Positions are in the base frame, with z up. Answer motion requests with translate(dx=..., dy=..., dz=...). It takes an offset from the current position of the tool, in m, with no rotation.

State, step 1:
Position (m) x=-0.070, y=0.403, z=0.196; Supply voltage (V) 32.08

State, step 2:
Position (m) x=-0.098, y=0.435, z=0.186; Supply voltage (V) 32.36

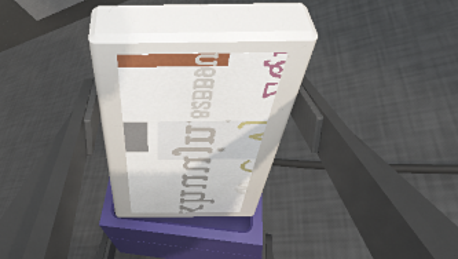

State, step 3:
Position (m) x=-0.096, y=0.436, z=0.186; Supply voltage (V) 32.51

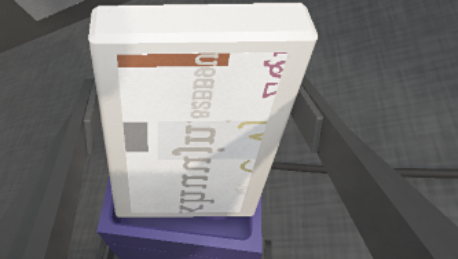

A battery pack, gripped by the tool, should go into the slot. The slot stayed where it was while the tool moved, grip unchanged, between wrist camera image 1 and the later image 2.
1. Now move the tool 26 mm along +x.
translate(dx=0.026, dy=0.000, dz=0.000)
